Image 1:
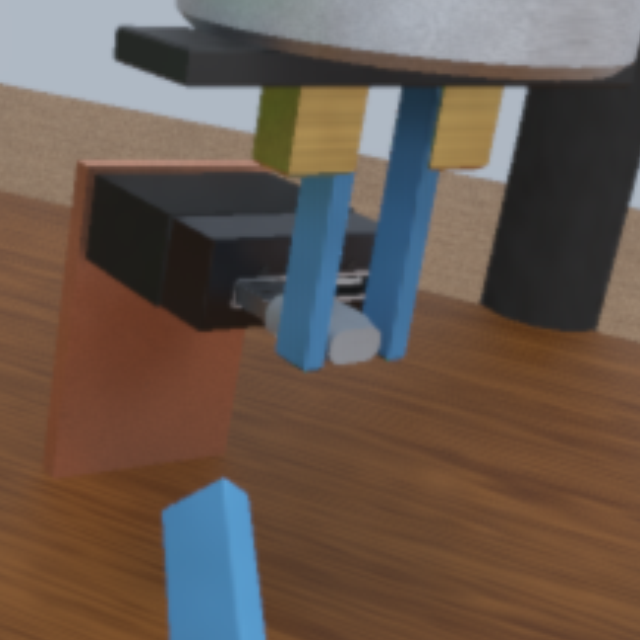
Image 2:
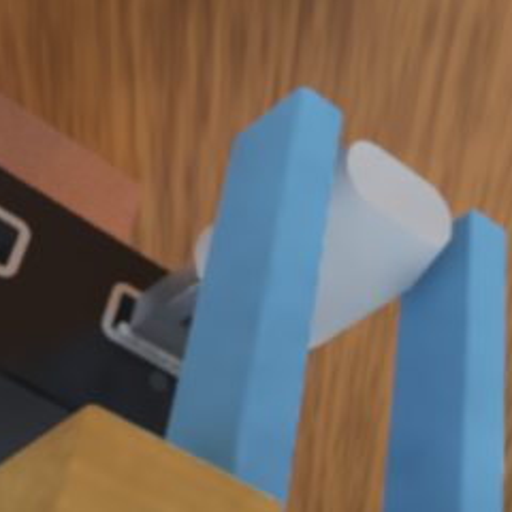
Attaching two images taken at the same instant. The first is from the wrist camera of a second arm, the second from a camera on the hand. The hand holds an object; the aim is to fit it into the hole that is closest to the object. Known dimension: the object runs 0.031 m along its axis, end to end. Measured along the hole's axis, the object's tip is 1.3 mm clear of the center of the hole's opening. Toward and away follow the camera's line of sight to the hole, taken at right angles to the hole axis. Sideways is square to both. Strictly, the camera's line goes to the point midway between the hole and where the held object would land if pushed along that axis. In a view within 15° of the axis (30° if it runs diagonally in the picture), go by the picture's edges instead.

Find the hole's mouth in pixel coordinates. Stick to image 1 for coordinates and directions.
(260, 292)
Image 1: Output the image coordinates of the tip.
(260, 292)
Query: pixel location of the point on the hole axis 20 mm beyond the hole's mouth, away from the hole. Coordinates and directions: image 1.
(318, 325)
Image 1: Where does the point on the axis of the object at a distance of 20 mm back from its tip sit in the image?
(319, 325)
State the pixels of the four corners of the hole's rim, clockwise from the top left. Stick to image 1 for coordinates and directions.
(238, 282), (285, 280), (281, 301), (235, 304)
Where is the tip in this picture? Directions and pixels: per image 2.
(182, 342)
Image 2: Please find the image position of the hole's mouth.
(167, 340)
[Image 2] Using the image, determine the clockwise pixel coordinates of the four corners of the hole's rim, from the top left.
(122, 290), (221, 350), (212, 388), (109, 329)
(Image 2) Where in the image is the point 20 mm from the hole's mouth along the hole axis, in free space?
(300, 248)
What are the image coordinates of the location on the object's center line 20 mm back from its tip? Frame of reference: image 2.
(316, 251)
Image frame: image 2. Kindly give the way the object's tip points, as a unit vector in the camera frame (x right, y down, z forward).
[-0.73, 0.49, 0.47]
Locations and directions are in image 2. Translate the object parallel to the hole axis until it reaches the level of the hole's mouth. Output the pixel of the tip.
(174, 348)
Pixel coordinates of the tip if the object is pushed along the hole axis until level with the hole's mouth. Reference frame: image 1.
(257, 290)
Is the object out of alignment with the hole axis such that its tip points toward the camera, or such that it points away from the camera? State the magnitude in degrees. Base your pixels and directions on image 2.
0.3° away
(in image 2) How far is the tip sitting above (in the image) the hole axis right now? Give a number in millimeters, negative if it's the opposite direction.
-1.0
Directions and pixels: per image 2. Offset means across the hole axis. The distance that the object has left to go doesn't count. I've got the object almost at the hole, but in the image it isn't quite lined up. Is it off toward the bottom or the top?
bottom
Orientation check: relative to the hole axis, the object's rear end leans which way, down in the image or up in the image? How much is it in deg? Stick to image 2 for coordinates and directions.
0.2° down
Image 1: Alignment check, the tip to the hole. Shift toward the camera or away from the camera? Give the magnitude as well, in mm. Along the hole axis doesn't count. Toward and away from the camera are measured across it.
1.0 mm away
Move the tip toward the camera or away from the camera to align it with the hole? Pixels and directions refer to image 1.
Away
